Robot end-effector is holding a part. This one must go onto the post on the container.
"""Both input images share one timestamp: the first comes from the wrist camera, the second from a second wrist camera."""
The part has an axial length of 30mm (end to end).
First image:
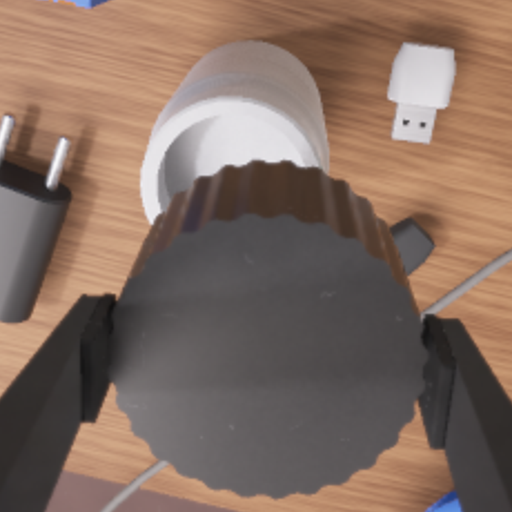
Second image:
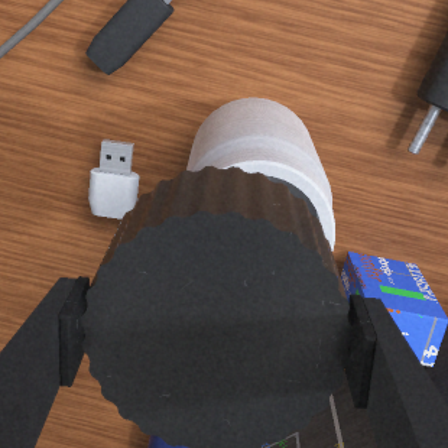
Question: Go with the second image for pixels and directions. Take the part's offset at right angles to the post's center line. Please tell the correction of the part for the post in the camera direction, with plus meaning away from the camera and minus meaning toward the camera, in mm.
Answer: +6.8 mm
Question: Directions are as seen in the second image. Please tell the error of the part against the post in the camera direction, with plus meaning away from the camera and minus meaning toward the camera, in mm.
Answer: -6.8 mm
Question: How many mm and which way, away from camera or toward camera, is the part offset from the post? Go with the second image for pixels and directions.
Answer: 6.8 mm toward the camera.
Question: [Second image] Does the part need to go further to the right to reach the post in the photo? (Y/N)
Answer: Y
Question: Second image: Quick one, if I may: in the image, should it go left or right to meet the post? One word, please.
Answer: right
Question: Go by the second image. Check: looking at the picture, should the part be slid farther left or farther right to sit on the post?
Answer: Farther right
